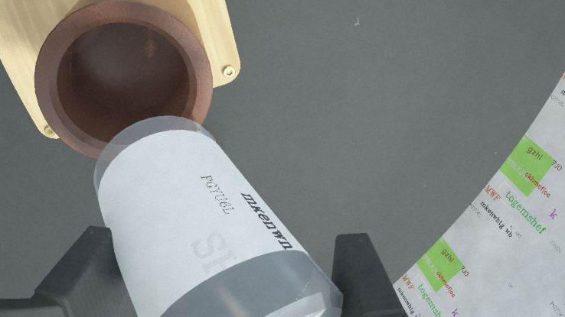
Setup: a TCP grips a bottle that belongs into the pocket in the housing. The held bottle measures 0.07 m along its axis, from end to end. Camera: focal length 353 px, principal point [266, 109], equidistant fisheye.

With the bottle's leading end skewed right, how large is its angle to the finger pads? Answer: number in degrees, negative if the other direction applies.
-32
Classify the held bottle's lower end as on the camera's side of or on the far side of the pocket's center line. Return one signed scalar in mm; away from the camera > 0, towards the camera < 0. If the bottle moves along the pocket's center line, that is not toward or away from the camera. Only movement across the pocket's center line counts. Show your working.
Leading end at [155, 168], pocket at [121, 92]
Gap along the axis ≈ 12.5 mm
Pushed straight in, it lands at [154, 141]
Its miss has a component of 46.6 px away from the camera
Scale that way ≈ 3.0 px/mm
Offset = 46.6 / 3.0 = 15.5 mm
Final answer: 15.5
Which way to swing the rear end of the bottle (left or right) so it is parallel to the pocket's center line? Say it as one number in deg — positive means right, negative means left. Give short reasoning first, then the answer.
Leading end at [155, 168]
30 mm back along its center line: [200, 251]
If it were straight, that would be at [160, 260]
The difference has a component of 39.9 px right
At about 4.73 px/mm, that's 39.9 / 4.73 = 8.4 mm
Its rear end leans asin(8.4 / 30) = 16° that way, so its leading end points left
Final answer: -16
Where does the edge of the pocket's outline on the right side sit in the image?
[189, 97]
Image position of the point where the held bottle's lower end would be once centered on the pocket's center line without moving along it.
[117, 116]
